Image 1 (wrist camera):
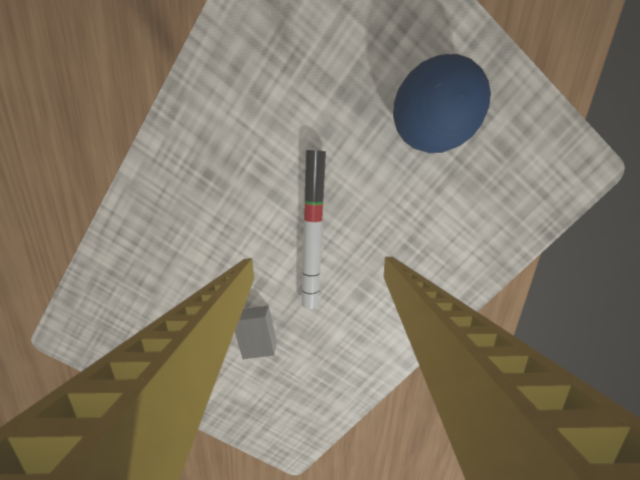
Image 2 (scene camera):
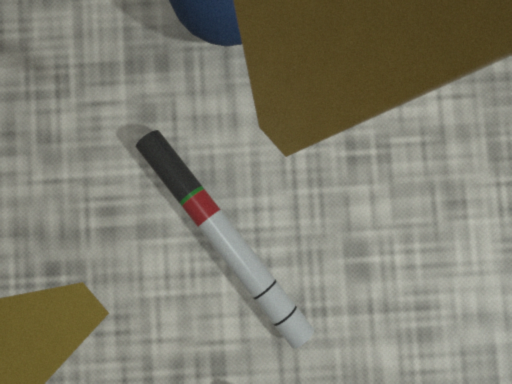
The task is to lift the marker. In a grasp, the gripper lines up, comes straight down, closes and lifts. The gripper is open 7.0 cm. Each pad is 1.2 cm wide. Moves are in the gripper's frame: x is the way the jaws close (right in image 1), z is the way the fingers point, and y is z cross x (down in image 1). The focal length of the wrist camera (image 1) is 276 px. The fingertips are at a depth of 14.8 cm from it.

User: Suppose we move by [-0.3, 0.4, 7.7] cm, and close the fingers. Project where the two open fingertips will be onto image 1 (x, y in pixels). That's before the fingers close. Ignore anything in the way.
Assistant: [271, 233] and [357, 232]

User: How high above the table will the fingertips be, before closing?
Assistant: 2.6 cm

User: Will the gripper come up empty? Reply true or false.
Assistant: true

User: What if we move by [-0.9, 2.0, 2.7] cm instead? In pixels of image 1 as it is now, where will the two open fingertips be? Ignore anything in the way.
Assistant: [250, 279] and [358, 277]

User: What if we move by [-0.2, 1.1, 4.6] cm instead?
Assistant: [265, 255] and [365, 254]

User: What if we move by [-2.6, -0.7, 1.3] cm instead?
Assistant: [211, 248] and [334, 246]

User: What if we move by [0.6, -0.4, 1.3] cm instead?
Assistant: [268, 252] and [390, 251]

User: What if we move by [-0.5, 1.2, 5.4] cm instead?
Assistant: [264, 253] and [359, 251]

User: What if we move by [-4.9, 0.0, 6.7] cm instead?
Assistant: [207, 233] and [299, 231]

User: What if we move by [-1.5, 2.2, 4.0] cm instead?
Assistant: [246, 273] and [347, 271]

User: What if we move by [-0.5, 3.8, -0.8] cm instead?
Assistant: [247, 337] and [373, 335]
